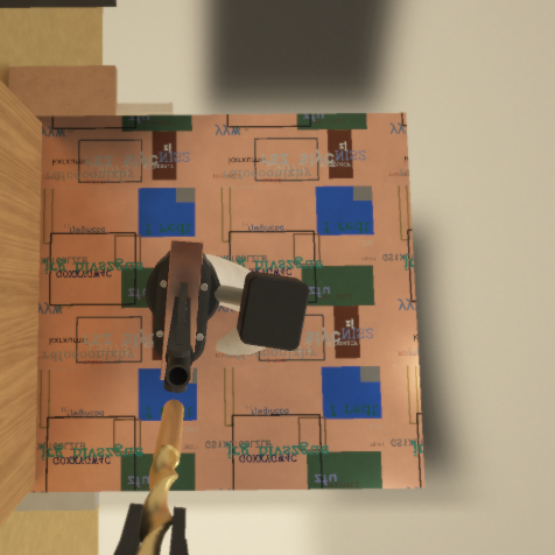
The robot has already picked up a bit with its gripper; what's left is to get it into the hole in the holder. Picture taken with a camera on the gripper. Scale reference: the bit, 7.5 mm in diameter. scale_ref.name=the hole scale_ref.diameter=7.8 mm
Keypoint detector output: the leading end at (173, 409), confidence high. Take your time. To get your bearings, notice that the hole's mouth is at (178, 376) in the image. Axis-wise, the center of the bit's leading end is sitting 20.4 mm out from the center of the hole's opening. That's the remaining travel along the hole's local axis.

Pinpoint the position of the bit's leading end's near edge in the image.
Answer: (174, 400)
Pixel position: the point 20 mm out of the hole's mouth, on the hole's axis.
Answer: (176, 397)
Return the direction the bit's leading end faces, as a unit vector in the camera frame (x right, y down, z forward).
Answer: [0.00, 0.00, 1.00]
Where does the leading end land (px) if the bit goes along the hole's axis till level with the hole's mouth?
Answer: (175, 386)
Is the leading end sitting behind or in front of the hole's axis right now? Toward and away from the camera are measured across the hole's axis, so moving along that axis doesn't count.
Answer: behind
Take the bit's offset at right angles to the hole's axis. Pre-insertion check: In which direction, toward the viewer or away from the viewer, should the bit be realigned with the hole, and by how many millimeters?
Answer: Toward the viewer, 4 mm
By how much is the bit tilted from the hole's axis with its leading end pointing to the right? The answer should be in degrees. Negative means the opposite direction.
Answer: +1
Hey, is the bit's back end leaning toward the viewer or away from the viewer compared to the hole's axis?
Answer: toward
